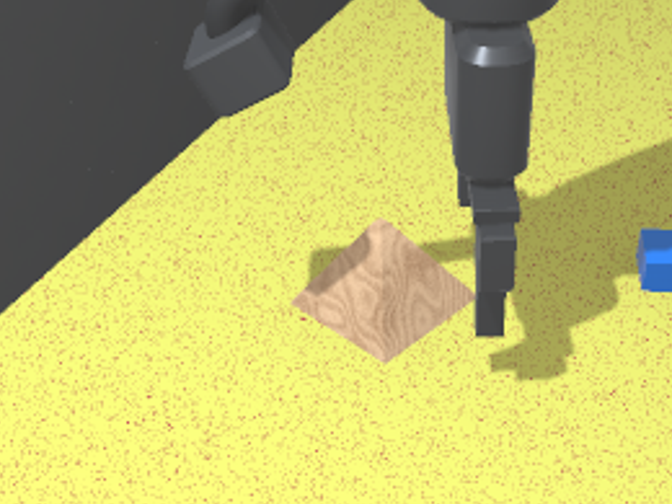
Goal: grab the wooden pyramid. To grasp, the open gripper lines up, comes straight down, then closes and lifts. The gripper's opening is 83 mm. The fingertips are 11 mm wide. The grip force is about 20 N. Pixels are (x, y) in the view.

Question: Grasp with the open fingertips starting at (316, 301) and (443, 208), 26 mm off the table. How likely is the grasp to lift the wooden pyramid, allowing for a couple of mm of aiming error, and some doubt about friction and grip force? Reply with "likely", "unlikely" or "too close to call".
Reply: too close to call
